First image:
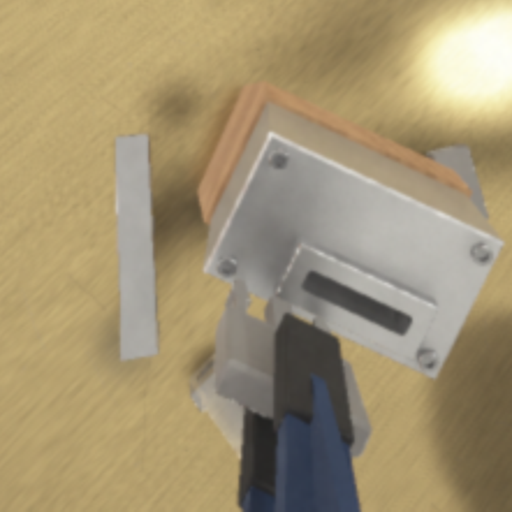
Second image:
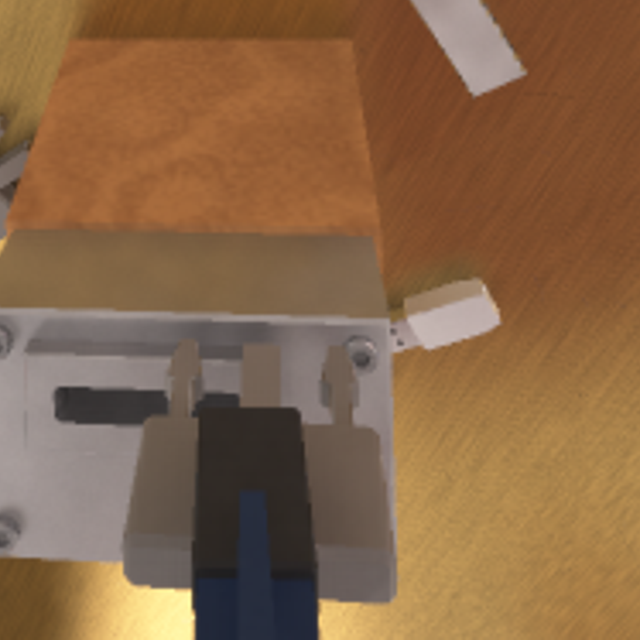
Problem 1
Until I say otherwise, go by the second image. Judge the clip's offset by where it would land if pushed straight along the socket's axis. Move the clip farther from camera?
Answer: Yes
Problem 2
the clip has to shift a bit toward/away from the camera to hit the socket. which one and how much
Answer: away, 13.2 mm
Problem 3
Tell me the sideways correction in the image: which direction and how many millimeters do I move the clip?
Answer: Left, 18.5 mm
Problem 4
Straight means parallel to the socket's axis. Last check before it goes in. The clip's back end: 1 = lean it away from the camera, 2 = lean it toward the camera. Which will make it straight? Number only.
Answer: 2
